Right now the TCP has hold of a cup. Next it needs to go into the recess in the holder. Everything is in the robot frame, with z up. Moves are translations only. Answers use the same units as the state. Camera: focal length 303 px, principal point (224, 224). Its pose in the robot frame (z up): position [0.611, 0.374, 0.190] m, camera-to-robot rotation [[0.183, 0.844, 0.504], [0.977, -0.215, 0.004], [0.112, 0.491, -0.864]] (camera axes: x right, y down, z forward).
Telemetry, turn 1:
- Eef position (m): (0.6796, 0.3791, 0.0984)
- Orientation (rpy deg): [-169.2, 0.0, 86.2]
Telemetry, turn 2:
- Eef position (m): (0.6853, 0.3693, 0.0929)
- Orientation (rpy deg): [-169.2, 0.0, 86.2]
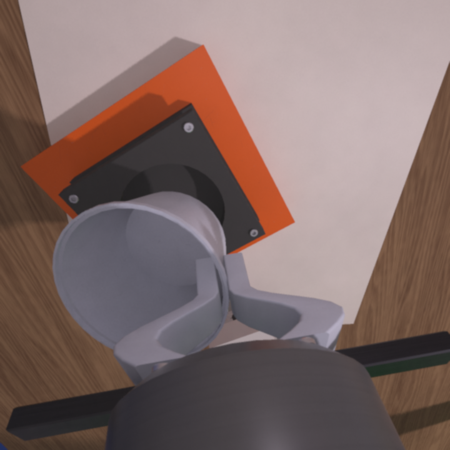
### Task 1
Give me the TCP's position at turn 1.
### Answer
(0.6796, 0.3791, 0.0984)
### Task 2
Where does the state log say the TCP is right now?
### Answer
(0.6853, 0.3693, 0.0929)
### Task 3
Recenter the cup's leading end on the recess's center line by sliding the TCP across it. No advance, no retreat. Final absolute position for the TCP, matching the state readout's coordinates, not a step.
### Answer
(0.6788, 0.3700, 0.0929)
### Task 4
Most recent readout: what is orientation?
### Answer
[-169.2, 0.0, 86.2]
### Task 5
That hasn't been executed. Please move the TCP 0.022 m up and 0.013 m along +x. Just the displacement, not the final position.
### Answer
(0.0130, 0.0000, 0.0220)
